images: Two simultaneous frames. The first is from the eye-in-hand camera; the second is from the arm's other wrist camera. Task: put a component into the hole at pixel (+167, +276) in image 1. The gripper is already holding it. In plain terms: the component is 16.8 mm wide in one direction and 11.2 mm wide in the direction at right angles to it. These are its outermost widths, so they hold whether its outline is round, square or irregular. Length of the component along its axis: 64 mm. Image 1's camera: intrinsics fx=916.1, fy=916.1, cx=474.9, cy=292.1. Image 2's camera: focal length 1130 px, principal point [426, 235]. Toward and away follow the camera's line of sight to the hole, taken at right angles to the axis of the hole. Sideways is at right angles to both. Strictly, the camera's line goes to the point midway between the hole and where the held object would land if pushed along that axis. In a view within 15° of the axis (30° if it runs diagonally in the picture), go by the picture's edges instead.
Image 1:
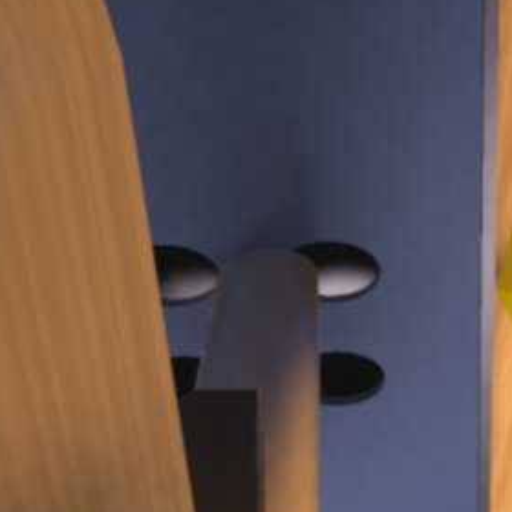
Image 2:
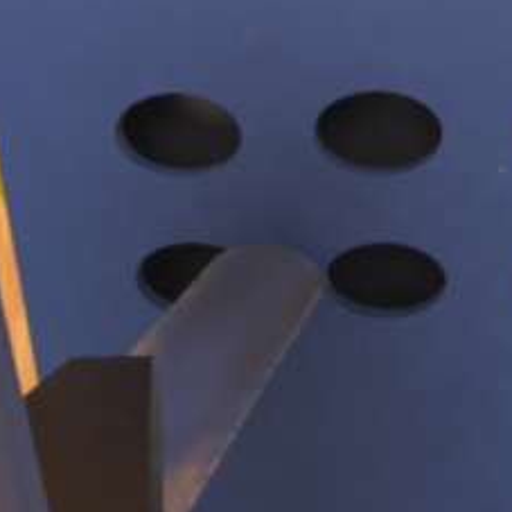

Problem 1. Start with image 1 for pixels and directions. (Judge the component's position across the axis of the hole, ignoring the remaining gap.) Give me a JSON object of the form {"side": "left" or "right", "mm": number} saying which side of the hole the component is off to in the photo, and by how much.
{"side": "right", "mm": 15.3}
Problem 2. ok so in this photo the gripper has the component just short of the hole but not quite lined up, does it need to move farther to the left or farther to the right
farther to the left
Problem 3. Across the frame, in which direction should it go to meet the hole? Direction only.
left
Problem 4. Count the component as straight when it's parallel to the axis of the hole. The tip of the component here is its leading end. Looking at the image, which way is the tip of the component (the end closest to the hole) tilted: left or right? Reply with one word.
left
